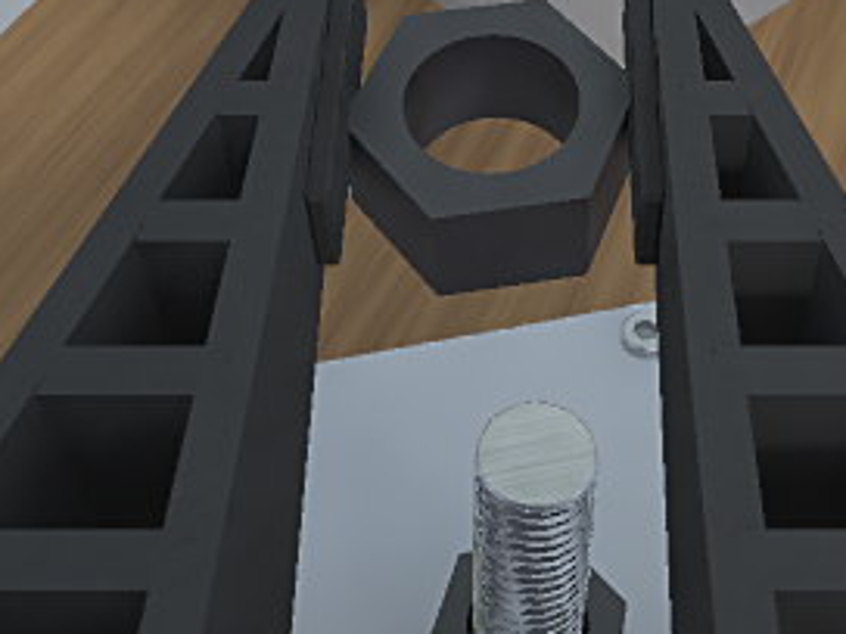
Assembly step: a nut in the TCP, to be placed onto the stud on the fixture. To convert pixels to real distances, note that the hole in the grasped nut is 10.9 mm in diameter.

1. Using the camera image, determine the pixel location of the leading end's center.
[494, 183]

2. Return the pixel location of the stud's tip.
[536, 452]

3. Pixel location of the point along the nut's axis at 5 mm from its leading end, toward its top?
[492, 136]

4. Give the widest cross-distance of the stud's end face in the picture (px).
122 px

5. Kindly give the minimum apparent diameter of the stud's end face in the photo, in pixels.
108 px

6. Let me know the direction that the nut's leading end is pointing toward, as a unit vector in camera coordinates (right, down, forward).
[0.00, 0.71, 0.70]

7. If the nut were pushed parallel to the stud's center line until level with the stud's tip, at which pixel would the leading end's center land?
[489, 455]

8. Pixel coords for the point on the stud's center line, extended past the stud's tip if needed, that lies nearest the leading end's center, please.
[550, 181]

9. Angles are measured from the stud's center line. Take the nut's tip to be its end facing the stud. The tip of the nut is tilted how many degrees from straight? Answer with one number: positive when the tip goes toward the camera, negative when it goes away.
-7°

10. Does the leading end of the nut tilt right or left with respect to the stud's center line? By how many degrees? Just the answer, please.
right, 2°
